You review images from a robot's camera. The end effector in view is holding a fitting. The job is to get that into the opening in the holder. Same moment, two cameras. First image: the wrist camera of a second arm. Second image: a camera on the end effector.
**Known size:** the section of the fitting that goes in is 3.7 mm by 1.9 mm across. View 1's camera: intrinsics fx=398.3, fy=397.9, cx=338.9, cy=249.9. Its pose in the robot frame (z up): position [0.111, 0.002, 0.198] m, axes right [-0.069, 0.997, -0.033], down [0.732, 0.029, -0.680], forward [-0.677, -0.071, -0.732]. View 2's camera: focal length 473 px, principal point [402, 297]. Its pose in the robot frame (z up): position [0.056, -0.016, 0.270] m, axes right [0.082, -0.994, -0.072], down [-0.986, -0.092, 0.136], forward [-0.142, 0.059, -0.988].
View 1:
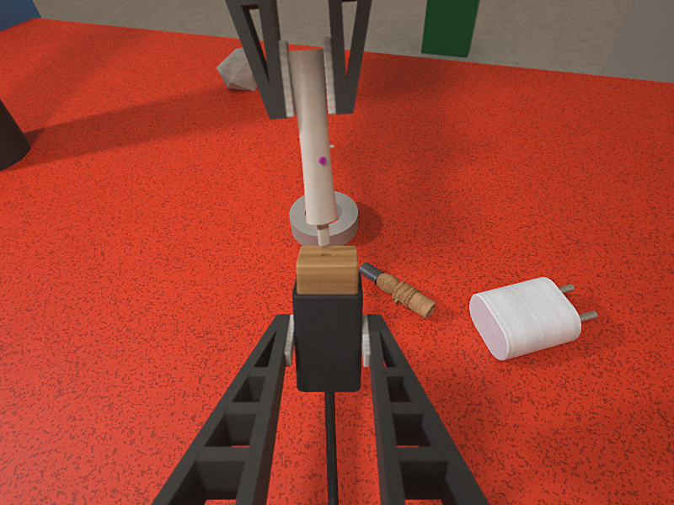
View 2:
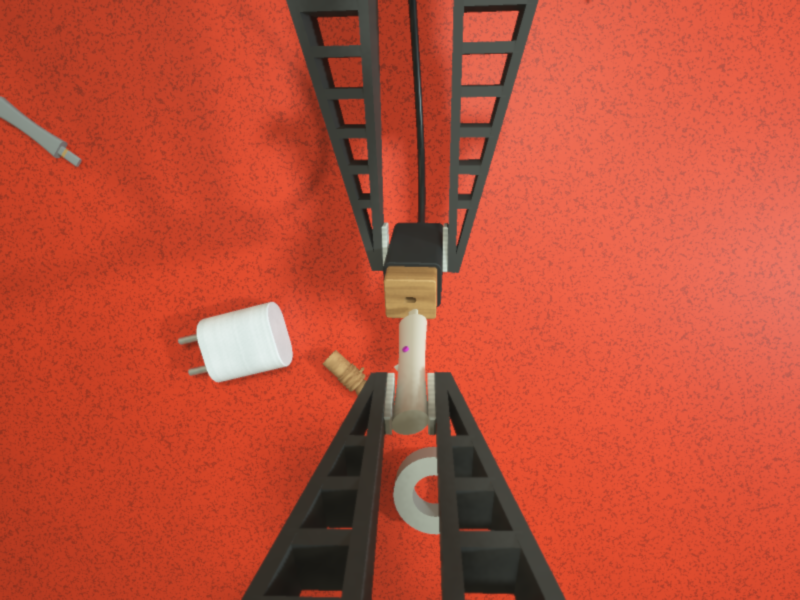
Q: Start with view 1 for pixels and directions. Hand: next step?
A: Swing the fitting's rear end 4 deg right and 4 deg away from the camera, pivoting on its tip. Twist it 31 deg clockwise, as seen from its rear end. Shift the fitting 1.0 mm right and 3.6 mm towards the camera. Then slide it straight in.
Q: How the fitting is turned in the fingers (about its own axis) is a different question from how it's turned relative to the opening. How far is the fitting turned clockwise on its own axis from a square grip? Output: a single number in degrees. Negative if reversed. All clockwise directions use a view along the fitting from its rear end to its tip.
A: -31
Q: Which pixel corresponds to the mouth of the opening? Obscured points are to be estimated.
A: [327, 254]
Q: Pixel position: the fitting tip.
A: [324, 244]
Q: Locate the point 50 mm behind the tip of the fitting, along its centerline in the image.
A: [307, 62]
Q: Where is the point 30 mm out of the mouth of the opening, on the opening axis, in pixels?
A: [326, 151]
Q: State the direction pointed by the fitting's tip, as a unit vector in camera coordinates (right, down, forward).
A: [0.07, 0.90, 0.44]
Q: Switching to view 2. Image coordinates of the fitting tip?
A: [413, 312]
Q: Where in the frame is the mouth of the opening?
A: [410, 300]
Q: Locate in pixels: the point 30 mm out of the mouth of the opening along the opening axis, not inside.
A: [401, 357]
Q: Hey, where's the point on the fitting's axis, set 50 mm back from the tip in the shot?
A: [410, 415]
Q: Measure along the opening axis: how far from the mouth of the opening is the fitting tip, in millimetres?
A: 2.1 mm
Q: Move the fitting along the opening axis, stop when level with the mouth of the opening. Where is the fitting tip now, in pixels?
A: [413, 308]
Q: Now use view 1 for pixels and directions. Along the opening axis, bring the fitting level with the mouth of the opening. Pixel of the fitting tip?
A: [324, 250]
